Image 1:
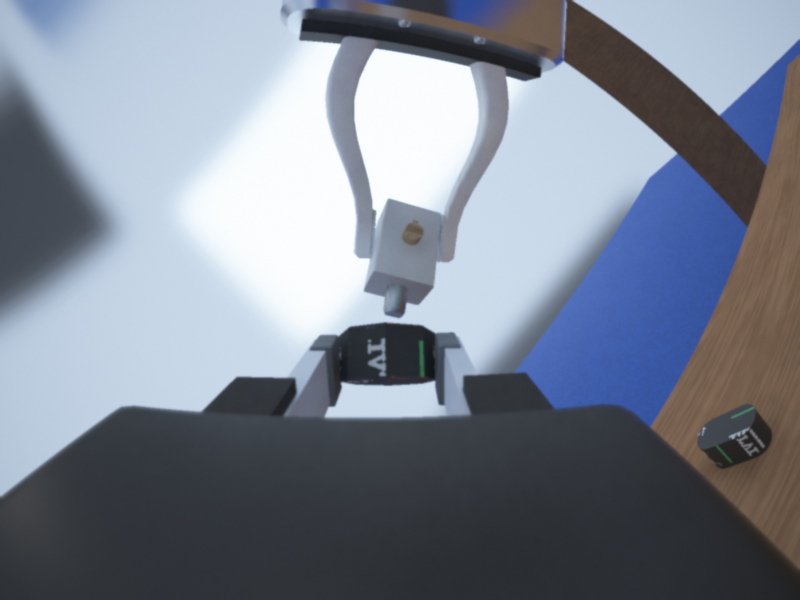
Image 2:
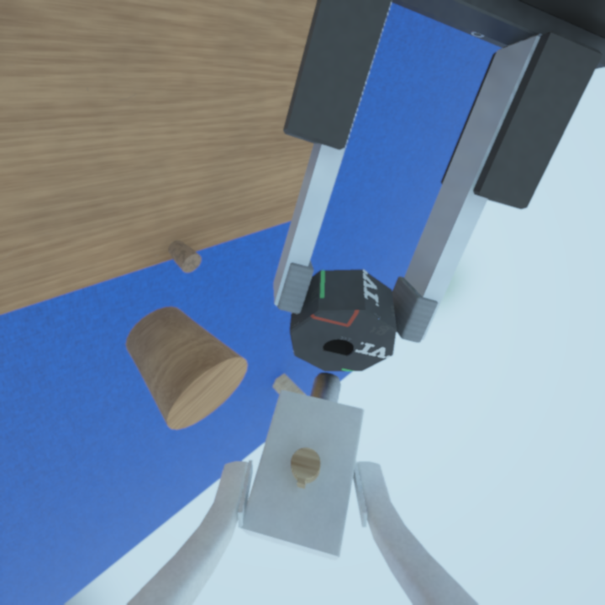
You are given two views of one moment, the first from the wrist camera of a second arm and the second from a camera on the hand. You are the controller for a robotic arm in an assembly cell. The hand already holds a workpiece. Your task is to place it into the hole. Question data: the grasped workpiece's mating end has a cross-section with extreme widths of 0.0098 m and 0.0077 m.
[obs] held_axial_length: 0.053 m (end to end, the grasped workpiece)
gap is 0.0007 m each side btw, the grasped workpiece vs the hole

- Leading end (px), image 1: (393, 315)
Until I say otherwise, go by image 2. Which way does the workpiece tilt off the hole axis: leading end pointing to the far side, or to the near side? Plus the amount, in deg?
Near side, 6°
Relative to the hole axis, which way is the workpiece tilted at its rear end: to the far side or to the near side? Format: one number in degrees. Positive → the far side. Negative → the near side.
6
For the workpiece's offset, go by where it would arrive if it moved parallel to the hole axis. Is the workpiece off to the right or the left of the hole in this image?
The left
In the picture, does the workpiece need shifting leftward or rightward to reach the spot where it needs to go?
It needs shifting rightward.
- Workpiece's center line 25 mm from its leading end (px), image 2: (312, 447)
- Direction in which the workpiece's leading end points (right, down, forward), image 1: [-0.13, 0.89, -0.44]
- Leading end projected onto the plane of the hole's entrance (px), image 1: (393, 337)
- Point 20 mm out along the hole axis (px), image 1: (388, 288)
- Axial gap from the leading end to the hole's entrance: 9.7 mm
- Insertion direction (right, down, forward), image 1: [0.02, 0.96, -0.29]
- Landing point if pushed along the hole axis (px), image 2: (329, 354)
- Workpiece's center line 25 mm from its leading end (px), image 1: (401, 265)
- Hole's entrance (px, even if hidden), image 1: (388, 334)
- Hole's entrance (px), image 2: (338, 348)
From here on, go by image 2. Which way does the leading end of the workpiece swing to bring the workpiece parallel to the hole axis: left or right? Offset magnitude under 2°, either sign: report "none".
Left
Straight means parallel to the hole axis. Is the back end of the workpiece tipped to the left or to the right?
left
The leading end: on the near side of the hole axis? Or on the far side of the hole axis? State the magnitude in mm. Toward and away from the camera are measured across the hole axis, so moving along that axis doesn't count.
Far side, 3.9 mm
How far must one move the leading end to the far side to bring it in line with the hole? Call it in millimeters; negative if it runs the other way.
-3.9
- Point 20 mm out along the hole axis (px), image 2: (338, 398)
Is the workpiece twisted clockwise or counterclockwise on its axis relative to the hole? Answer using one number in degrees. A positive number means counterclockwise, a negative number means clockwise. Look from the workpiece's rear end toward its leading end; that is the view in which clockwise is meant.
17
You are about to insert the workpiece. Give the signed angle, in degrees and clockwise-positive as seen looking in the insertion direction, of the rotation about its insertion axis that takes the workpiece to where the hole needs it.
+17°
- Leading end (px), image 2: (328, 377)
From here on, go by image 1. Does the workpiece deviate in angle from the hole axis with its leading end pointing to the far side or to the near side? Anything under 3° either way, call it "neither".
Near side
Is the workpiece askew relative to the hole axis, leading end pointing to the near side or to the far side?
Near side
